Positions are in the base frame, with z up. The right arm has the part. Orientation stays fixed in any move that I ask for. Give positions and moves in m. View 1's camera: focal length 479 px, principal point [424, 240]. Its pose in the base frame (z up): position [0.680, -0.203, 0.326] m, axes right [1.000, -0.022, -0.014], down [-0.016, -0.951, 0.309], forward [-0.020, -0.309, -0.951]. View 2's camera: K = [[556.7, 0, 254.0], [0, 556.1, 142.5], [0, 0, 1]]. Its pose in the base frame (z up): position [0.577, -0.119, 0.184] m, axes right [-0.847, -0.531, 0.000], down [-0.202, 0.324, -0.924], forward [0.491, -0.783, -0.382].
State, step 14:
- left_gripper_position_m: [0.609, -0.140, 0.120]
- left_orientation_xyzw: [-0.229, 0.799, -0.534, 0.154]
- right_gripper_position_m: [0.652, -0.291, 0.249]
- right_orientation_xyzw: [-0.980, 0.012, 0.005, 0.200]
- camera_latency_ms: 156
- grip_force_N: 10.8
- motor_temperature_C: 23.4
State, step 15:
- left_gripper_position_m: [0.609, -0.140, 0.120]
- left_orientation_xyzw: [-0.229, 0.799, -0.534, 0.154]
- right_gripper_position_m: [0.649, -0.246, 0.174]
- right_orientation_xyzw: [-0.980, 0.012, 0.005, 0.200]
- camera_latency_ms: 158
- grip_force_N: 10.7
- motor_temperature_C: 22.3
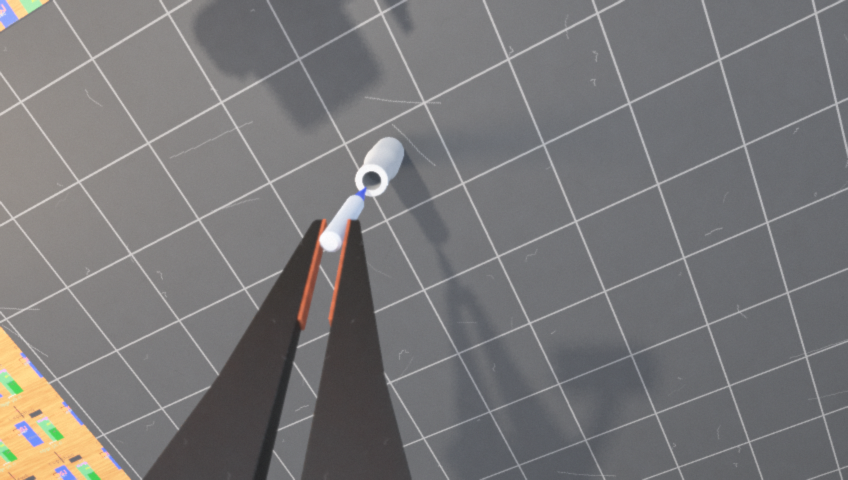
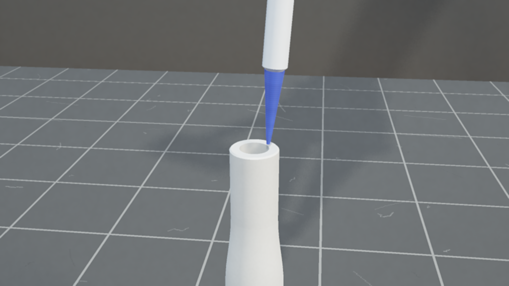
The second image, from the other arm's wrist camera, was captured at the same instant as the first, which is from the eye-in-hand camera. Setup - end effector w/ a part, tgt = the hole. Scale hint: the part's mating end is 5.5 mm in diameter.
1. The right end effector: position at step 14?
[0.652, -0.291, 0.249]
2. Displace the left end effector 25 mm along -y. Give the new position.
[0.609, -0.165, 0.120]
